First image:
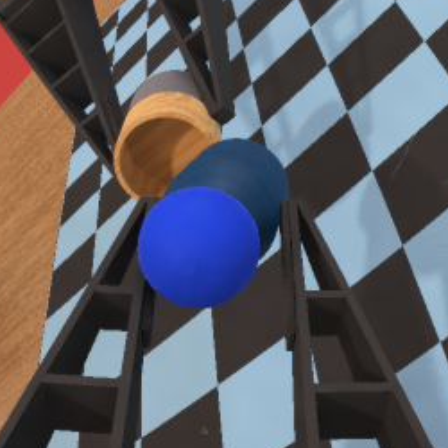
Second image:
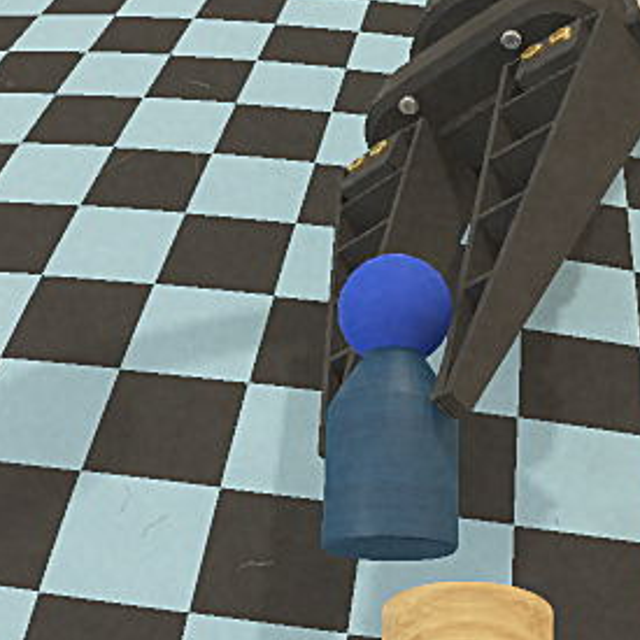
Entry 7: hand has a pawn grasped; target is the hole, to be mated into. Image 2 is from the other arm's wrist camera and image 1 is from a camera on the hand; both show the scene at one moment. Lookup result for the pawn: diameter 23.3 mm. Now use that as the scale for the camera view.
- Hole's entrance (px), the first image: (166, 162)
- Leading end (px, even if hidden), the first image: (237, 188)
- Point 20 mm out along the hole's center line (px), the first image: (160, 198)
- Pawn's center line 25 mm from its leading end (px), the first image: (218, 217)
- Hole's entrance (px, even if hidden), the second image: (467, 614)
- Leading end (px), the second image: (389, 551)
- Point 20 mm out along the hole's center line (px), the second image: (469, 500)
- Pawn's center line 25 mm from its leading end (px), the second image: (392, 411)
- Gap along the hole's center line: 15.5 mm
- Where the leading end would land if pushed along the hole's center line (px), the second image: (385, 636)
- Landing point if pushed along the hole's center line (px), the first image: (237, 161)
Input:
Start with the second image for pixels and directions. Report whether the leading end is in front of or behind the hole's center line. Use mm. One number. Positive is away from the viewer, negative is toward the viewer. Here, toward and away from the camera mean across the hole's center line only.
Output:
11.2
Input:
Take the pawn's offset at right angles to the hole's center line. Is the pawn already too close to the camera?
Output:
No
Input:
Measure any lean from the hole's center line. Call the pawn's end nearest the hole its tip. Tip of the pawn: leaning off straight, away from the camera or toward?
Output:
Away
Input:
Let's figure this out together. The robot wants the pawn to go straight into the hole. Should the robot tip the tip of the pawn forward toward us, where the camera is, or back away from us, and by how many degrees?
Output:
Forward toward us, 15.0 degrees.
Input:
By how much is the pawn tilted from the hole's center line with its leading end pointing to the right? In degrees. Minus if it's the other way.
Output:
1.1
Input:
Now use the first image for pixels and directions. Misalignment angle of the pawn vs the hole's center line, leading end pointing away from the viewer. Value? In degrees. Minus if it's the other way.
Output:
11.2
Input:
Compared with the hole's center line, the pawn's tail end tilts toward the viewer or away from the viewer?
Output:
Toward
